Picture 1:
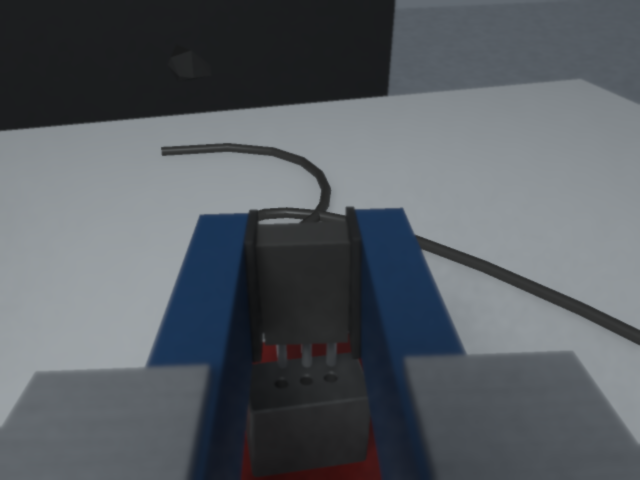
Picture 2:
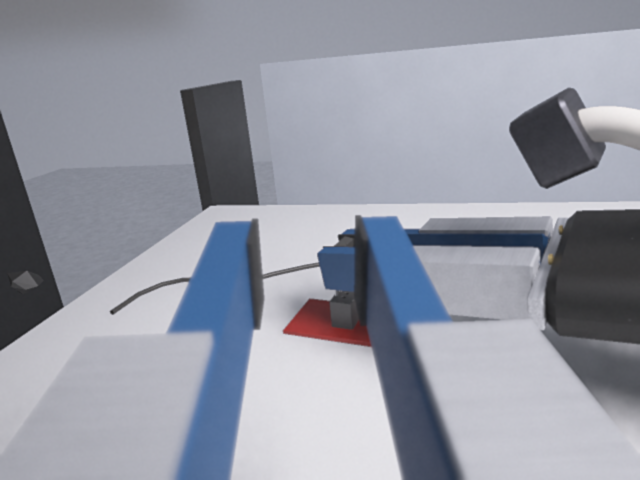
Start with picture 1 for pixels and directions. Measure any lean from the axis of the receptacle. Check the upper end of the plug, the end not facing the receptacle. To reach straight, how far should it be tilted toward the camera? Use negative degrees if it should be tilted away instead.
-9°

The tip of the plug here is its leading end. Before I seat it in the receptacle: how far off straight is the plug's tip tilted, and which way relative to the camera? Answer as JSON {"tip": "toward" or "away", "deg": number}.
{"tip": "away", "deg": 9}

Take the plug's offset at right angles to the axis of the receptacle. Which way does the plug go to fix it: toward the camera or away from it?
Toward the camera, 4 mm.

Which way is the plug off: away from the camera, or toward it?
away

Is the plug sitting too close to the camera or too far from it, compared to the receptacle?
Too far

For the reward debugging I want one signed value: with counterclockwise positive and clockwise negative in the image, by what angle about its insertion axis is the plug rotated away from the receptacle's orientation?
-9°

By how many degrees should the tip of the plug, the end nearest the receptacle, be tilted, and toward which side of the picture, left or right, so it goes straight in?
2° to the left

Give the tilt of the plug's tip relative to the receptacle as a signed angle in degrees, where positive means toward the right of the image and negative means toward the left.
+2°
